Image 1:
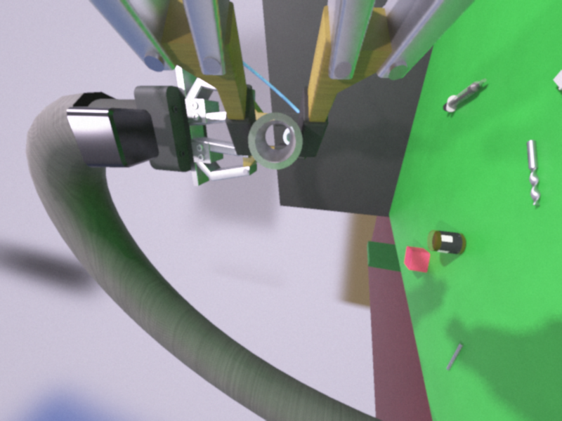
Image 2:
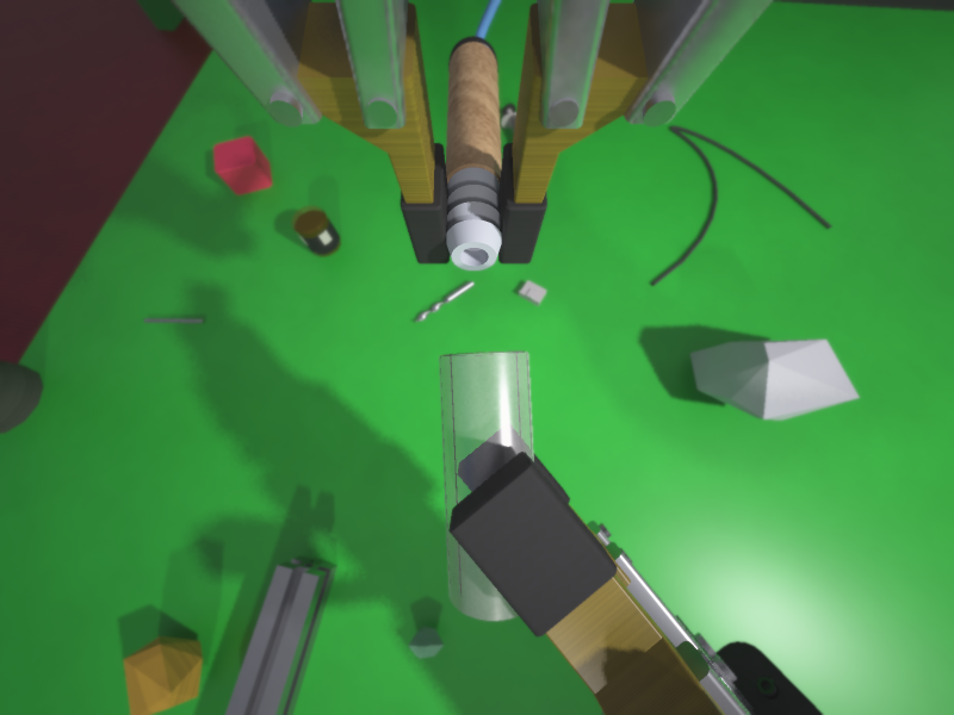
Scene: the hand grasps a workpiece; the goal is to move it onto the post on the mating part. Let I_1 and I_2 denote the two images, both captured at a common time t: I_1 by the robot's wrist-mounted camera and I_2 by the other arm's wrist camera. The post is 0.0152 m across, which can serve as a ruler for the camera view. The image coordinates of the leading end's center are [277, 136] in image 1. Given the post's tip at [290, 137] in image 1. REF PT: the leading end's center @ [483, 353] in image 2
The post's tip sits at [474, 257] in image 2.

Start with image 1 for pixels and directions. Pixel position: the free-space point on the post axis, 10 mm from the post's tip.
[286, 138]
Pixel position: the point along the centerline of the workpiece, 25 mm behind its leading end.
[277, 138]
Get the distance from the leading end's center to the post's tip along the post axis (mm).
27
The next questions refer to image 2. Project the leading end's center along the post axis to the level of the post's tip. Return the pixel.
[482, 257]
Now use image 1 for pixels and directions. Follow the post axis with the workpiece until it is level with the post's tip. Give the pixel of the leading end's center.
[291, 134]
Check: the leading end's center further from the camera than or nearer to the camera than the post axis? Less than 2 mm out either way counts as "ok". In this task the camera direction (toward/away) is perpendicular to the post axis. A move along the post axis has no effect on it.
ok
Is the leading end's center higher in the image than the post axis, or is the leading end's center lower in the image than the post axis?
Higher
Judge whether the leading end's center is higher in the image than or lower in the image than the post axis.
Higher
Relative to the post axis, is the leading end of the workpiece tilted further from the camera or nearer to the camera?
Further
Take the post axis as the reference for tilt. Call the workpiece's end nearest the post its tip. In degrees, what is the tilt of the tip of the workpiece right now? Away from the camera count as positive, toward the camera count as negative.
+19.9°
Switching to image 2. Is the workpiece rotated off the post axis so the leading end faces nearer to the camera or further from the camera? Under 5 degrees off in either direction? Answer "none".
Nearer
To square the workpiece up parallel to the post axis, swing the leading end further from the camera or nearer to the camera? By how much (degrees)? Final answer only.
19.9 degrees further
